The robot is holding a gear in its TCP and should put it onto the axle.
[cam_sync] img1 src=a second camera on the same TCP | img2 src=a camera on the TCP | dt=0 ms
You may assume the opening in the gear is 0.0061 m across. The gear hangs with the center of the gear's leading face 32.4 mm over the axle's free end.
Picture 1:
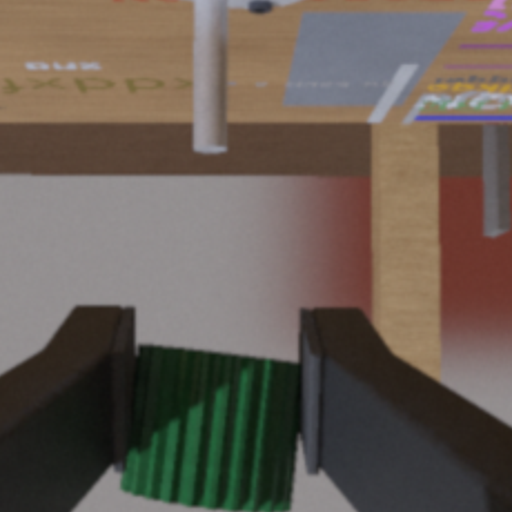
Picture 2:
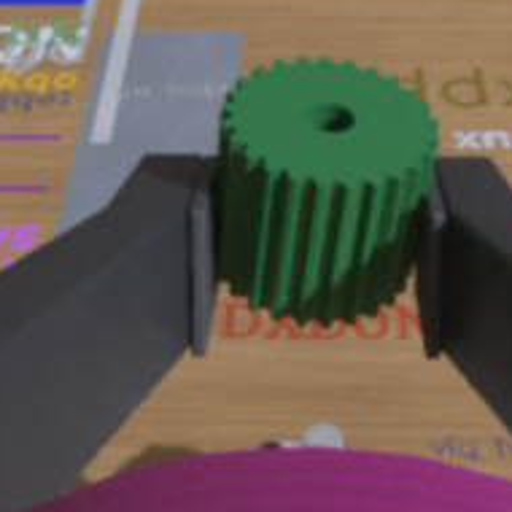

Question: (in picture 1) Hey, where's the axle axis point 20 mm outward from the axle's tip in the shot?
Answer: (209, 274)
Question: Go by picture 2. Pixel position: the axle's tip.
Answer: (323, 438)
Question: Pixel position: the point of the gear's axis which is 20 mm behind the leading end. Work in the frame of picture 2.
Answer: (328, 135)
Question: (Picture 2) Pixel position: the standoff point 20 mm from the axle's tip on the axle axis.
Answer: (325, 338)
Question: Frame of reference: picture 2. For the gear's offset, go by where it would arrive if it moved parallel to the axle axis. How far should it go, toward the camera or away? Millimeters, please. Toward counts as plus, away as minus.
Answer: +2.7 mm
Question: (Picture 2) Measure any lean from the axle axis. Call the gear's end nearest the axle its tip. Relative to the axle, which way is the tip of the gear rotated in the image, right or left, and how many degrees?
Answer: Left, 6 degrees
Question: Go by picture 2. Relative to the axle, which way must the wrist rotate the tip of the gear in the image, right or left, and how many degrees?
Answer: Right, 6 degrees
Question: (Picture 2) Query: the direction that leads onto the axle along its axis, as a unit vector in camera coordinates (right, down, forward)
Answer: [0.01, 0.83, 0.55]
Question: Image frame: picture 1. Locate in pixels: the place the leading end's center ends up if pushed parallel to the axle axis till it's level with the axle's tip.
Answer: (223, 152)
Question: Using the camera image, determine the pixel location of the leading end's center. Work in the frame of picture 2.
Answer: (309, 255)
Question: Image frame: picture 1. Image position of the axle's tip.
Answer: (210, 149)
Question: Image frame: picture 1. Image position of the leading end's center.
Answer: (222, 353)
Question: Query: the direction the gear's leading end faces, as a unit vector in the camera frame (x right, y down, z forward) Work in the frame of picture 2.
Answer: [-0.10, 0.82, 0.57]
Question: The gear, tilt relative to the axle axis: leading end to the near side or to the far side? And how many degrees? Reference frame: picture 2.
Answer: Far side, 1 degree
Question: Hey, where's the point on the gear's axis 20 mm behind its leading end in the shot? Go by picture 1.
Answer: (207, 481)
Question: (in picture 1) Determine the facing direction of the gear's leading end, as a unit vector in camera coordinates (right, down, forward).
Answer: [0.12, -0.99, 0.11]
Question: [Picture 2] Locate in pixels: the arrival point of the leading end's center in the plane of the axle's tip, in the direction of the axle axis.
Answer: (309, 424)
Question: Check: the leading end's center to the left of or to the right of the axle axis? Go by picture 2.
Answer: Left
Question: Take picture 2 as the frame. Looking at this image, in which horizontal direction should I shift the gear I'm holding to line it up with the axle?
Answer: To the right.
